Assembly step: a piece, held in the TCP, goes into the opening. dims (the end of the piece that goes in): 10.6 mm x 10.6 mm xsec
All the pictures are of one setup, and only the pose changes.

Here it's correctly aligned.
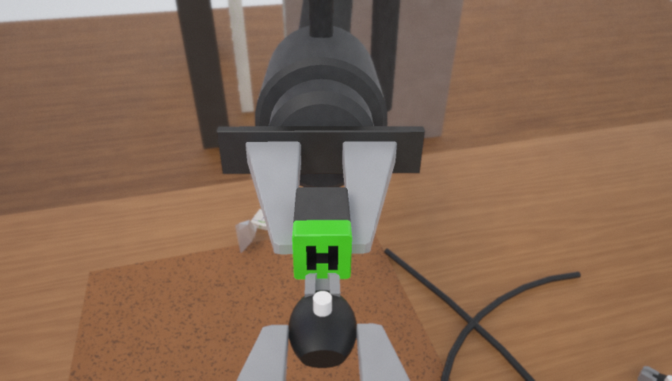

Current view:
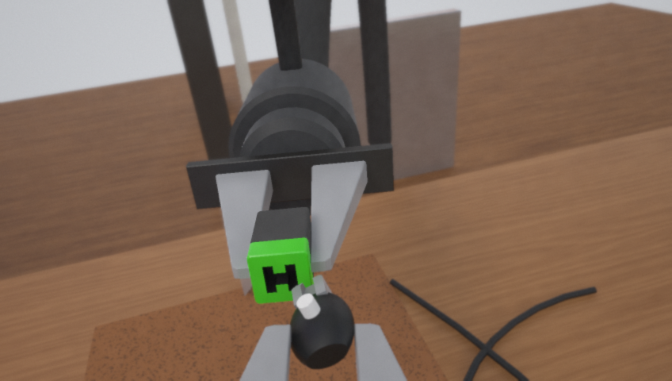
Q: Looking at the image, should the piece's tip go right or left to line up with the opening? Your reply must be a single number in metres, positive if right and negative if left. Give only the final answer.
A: -0.0107

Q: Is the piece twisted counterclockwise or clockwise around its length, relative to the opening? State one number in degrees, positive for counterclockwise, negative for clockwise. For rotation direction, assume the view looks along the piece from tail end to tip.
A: 18.9

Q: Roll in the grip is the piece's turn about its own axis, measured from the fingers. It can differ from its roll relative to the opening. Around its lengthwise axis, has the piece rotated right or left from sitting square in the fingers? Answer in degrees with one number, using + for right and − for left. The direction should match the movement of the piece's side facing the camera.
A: -24.5

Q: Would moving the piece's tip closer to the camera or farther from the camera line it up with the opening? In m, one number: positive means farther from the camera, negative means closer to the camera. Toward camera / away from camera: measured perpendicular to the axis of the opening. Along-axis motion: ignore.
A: 0.0012

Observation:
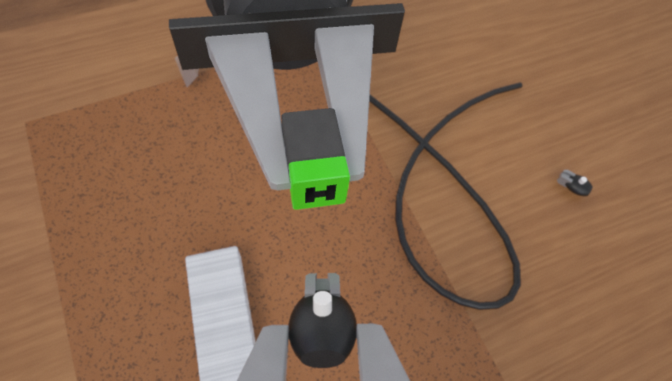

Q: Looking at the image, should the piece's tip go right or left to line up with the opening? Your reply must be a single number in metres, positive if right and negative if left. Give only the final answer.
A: 0.0047

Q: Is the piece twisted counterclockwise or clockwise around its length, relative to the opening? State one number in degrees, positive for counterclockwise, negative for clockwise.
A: 0.0

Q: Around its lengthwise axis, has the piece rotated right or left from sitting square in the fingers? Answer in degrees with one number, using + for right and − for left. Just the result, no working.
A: 0.0

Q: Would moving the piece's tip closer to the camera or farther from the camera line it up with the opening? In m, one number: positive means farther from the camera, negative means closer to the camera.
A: 0.0002

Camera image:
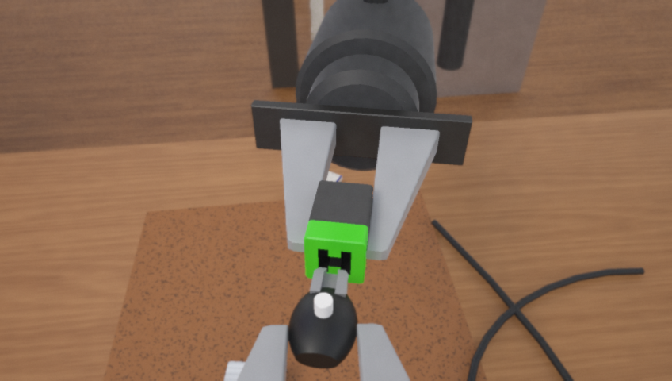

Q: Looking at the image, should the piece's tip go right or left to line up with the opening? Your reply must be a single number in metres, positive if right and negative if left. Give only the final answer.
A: -0.0002

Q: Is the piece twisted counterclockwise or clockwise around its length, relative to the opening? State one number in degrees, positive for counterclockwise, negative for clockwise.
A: 0.0

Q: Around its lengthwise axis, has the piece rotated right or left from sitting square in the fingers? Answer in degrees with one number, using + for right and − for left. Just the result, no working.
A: -0.6

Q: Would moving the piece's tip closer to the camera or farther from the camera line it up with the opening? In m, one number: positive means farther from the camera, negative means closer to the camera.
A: 0.0000

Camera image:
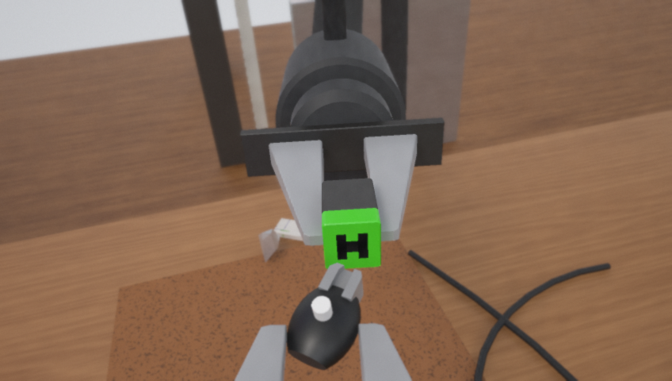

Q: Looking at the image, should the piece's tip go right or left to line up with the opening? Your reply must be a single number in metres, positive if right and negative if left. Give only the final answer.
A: 0.0015

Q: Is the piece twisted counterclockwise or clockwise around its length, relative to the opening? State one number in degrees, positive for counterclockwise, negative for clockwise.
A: -1.6

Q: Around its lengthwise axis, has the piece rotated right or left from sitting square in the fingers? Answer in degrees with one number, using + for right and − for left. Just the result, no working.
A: -7.3

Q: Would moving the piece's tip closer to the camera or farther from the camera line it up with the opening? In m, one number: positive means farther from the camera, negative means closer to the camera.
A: 0.0037

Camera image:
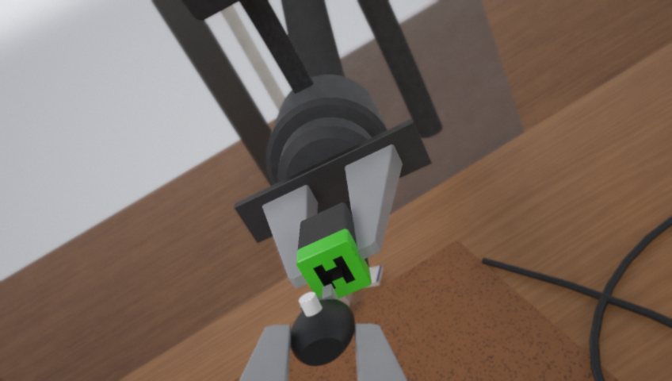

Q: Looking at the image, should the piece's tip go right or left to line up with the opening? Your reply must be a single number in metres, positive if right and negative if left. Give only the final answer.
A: 0.0040

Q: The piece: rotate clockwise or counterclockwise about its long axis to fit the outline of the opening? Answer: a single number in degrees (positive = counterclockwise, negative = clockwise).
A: 3.0

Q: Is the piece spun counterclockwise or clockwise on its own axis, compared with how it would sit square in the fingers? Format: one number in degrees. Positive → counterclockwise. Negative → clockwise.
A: 23.7

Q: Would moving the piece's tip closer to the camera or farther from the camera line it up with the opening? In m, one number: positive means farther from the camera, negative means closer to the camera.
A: -0.0035

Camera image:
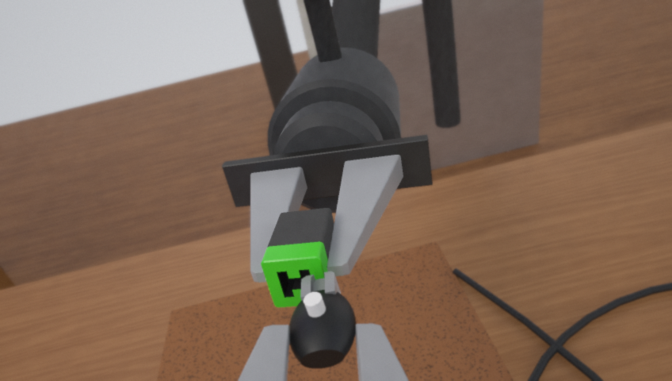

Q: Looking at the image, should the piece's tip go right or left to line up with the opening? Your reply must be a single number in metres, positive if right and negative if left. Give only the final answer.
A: -0.0080

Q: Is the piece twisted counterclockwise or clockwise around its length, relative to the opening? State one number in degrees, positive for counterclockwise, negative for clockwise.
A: 2.6

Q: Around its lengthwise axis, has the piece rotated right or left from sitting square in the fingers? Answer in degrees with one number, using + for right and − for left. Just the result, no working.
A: -14.2

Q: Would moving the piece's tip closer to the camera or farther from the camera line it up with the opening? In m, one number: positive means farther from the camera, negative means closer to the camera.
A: 0.0044

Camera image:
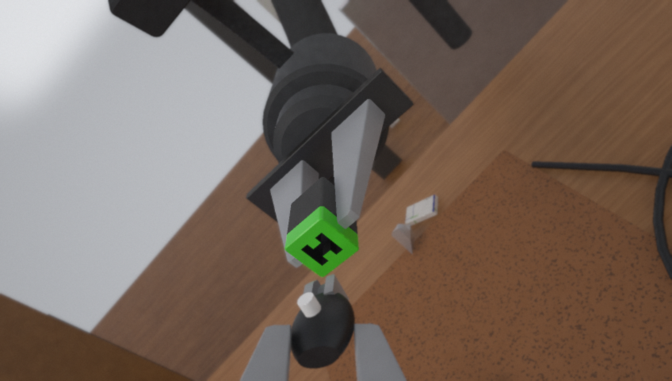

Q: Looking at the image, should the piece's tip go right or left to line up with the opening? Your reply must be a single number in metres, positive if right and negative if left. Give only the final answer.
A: -0.0024

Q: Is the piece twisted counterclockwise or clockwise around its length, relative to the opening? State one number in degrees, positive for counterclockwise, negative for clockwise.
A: -18.5

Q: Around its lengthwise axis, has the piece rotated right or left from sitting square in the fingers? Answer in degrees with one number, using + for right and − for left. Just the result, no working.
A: -26.8

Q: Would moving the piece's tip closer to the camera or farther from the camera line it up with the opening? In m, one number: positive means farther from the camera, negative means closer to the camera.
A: 0.0022
